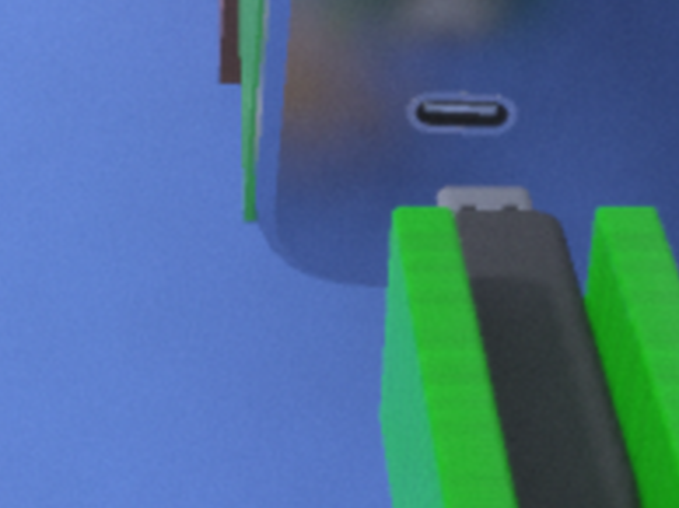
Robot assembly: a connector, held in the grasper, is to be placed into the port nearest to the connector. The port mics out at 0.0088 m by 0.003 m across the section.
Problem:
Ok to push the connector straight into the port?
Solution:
No. Turn the connector 2° clockwise, as seen from its rear end. Then push it straight in.

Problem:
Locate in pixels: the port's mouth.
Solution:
[461, 113]

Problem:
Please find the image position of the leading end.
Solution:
[482, 196]

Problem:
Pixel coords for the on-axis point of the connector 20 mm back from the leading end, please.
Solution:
[519, 349]

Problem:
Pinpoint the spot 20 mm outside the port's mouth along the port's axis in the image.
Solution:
[486, 247]

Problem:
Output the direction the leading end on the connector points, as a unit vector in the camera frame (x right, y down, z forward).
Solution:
[0.01, -0.46, 0.89]

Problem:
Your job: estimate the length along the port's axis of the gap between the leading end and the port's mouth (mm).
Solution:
13 mm

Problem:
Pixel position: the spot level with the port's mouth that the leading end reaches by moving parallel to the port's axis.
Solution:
[466, 109]

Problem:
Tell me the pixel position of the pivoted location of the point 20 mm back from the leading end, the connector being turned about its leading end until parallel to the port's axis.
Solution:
[511, 349]
